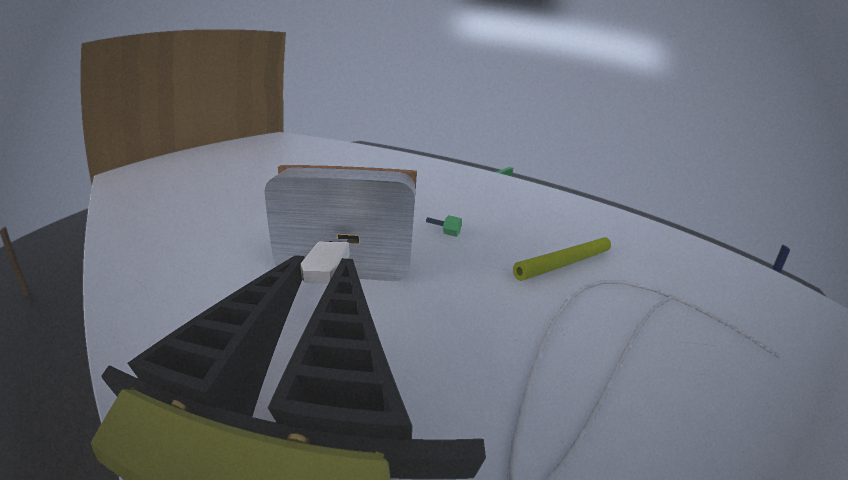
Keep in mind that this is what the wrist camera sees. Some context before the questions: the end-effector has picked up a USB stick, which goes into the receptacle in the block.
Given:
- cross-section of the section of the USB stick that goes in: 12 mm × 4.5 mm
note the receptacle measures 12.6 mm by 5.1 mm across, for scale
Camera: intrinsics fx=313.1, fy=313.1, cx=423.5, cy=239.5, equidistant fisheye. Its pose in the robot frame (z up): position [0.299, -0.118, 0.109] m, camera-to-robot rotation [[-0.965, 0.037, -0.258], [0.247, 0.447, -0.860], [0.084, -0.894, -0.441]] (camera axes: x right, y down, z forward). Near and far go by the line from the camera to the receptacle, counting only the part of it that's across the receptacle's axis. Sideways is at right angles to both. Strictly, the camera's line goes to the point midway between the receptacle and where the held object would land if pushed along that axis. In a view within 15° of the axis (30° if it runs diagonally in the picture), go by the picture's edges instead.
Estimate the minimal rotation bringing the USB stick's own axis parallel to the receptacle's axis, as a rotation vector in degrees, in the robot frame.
[-11, 3, -4]
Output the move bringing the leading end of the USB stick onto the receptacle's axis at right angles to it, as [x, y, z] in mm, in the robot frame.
[-4.5, 1.1, -1.4]
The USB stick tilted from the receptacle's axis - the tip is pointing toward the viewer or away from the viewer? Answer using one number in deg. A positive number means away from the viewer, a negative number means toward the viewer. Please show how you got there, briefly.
If it were straight, the USB stick would be seen about 30° from end-on
It's seen about 19° from end-on
Its rear end leans 30 - 19 = 11° toward the viewer, so its tip points away from the viewer
Answer: 11
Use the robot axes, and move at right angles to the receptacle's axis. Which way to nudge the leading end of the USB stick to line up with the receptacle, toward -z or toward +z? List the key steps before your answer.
Move to the right ≈ 4.8 mm, along [-0.89, 0.21, -0.41]
Move away from the viewer ≈ -0.6 mm, along [0.40, -0.10, -0.91]
z: 4.8 × -0.41 + -0.6 × -0.91 = -1.4 mm
Answer: -z
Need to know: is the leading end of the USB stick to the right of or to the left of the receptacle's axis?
Left
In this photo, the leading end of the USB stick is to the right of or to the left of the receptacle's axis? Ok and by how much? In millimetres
Left, 4.8 mm
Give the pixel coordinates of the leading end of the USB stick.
[337, 242]
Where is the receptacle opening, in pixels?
[348, 239]
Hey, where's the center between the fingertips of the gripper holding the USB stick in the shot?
[323, 264]
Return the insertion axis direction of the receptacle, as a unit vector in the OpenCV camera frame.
[-0.02, -0.44, 0.90]
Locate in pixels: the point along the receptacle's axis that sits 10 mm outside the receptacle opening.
[344, 247]
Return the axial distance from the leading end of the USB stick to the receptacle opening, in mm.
8.2 mm
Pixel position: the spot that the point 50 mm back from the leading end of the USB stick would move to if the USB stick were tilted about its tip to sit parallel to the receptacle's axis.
[311, 295]
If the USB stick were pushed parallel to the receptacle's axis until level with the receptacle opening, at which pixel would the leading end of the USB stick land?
[340, 236]
